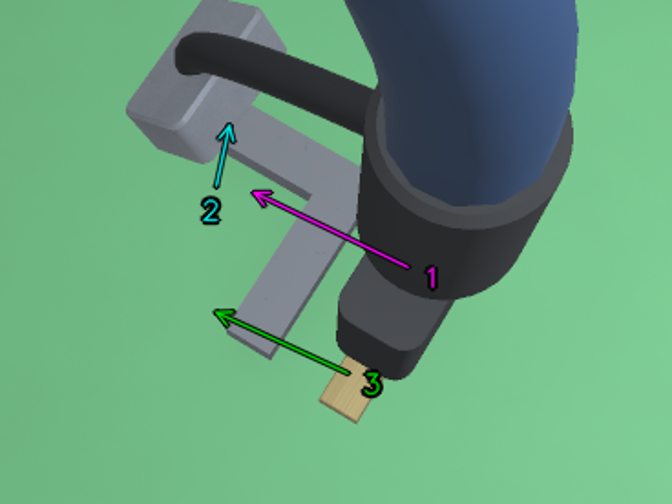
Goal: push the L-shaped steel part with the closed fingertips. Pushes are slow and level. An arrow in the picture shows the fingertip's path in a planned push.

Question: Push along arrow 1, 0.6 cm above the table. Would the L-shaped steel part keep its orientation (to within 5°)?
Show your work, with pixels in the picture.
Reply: The push goes from (408, 267) to (254, 192).
In the picture, it goes mostly left.
The center of mass is at (287, 209).
The push's line passes through the center of mass.
Pushing left, through the center of mass, slides it with almost no turn.
Answer: Yes
